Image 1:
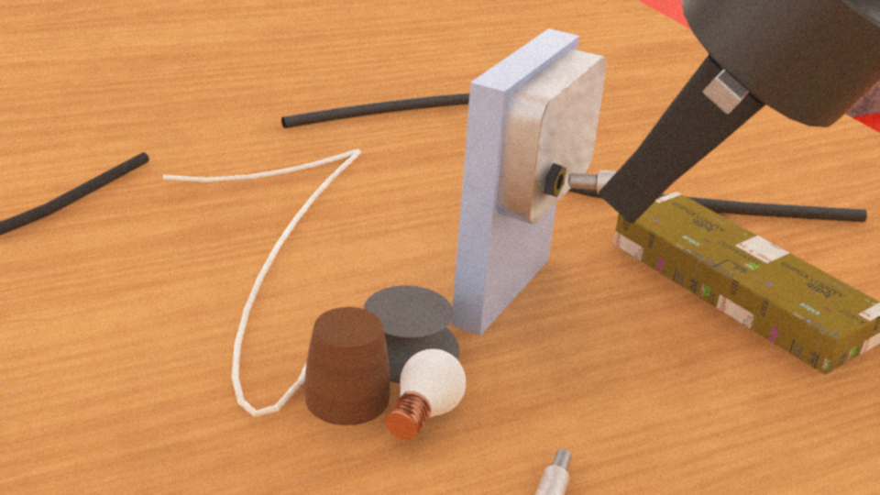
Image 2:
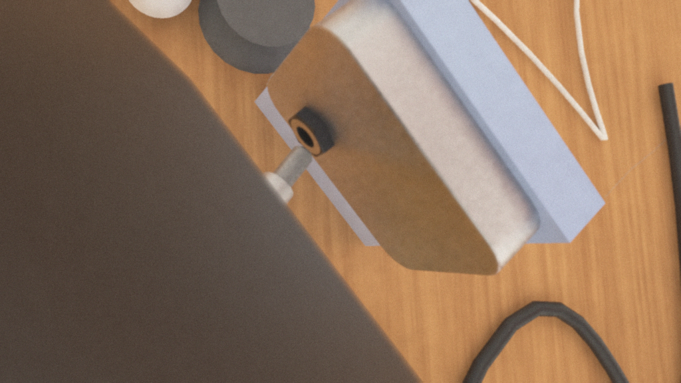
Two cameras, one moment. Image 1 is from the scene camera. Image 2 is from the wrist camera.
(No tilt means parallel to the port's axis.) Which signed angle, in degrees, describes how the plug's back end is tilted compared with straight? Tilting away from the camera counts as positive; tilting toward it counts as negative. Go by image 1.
+5°

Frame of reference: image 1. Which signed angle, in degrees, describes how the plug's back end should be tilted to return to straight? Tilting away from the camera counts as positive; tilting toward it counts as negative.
-5°

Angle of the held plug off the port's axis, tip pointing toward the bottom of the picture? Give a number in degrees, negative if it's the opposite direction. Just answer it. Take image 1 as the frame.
+12

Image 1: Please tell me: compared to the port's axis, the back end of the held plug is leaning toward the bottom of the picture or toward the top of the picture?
Up

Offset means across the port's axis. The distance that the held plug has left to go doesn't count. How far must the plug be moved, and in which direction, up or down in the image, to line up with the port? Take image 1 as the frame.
2 mm down

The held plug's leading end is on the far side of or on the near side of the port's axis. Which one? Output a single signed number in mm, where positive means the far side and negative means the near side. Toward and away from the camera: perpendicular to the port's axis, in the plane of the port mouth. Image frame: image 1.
+2

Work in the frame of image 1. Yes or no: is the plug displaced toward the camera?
No

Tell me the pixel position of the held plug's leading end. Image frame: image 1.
[569, 180]

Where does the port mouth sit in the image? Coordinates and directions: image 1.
[559, 181]

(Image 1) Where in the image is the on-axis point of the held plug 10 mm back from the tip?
[596, 181]

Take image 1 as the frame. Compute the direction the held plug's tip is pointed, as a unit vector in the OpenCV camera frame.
[-0.95, -0.08, 0.31]

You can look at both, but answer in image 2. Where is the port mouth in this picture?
[305, 136]

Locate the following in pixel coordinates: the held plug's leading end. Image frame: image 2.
[304, 151]

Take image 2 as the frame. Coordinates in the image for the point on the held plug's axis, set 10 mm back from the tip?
[280, 181]

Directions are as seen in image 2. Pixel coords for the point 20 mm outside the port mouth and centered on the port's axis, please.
[240, 187]

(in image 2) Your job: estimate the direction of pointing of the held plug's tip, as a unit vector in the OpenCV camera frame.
[0.53, -0.72, 0.44]

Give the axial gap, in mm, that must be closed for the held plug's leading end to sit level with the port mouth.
3 mm

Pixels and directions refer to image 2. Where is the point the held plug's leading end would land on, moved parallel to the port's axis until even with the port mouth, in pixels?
[312, 145]

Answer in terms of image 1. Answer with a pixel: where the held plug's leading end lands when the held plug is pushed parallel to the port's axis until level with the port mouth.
[562, 178]
